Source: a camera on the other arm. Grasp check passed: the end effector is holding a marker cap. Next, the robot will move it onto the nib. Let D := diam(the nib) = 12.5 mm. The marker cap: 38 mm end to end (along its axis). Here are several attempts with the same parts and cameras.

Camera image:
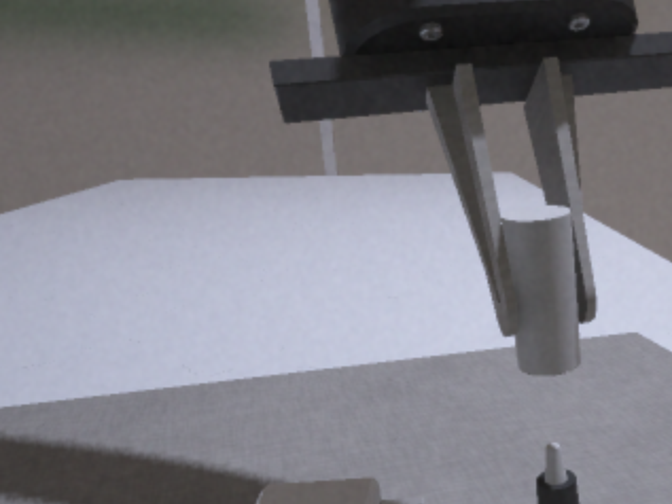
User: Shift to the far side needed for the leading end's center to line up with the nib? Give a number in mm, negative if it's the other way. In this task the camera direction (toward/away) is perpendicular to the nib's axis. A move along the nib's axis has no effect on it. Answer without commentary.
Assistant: 5.8
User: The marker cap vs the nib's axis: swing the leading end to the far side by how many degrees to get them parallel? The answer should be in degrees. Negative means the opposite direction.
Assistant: 0
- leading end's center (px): [549, 363]

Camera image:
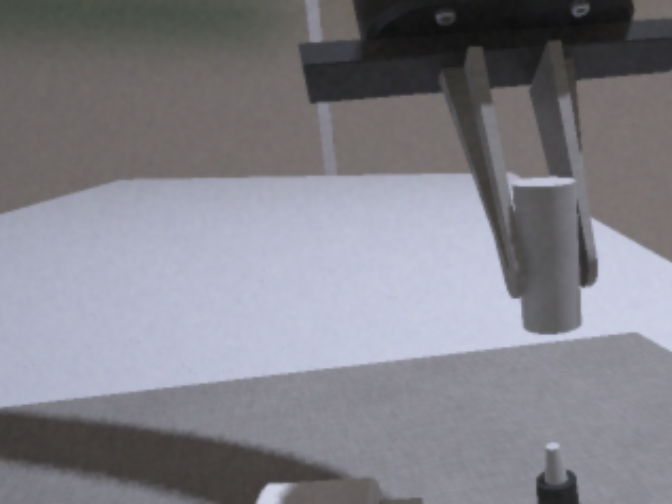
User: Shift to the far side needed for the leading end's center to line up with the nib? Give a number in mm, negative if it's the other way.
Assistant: -12.8
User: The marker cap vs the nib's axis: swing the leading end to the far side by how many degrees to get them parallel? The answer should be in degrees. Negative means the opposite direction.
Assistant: 2
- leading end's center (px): [552, 325]

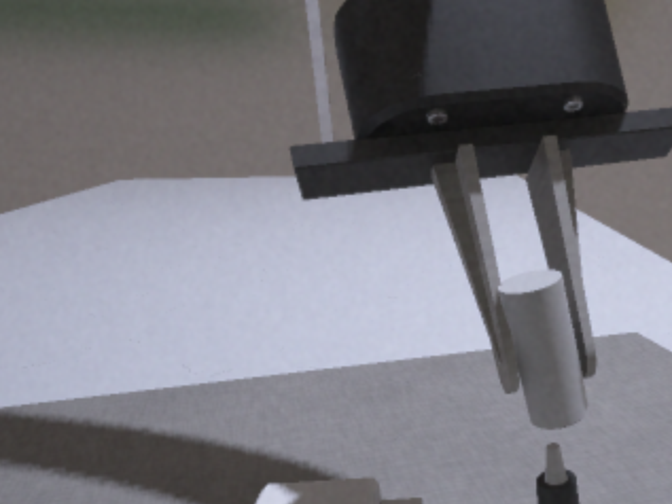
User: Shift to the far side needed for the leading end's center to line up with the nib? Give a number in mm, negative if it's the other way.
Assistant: 0.6
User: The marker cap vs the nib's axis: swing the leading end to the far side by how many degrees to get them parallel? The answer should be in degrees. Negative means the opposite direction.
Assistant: -1
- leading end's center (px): [559, 414]
